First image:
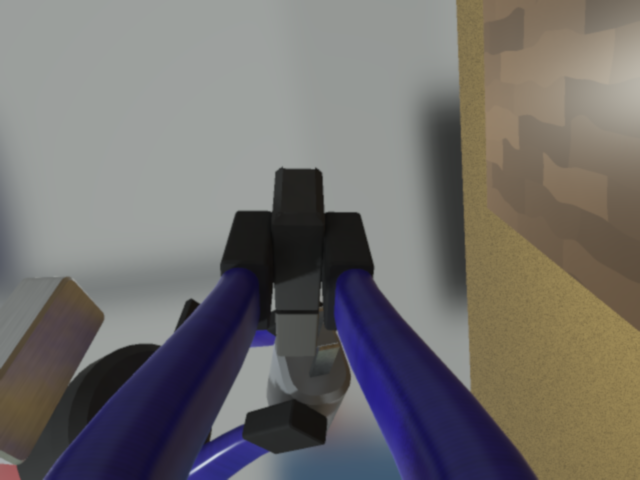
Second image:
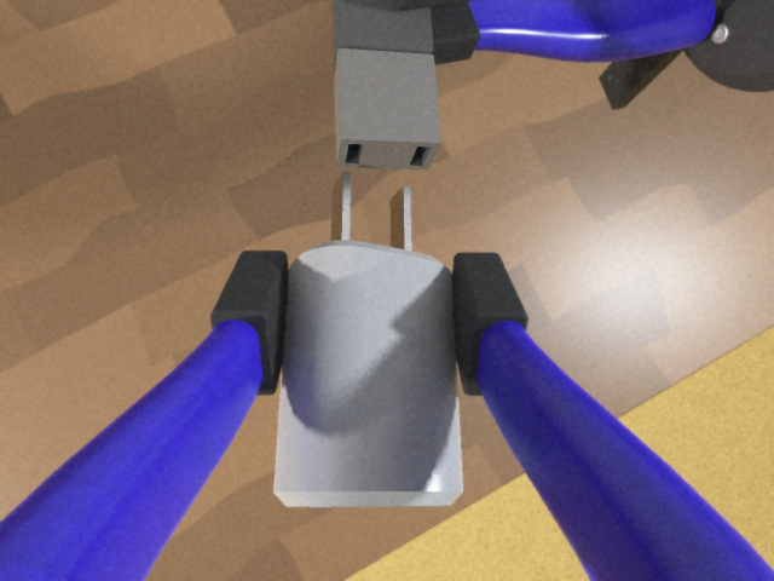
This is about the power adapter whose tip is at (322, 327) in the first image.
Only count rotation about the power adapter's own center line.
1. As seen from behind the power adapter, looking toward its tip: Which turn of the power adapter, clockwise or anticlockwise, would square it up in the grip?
anticlockwise

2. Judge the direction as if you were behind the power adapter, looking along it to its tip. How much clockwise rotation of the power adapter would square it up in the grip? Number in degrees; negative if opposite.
-23

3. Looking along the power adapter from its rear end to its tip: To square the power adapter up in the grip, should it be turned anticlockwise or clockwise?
anticlockwise

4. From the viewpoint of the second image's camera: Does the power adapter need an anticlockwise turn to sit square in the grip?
yes
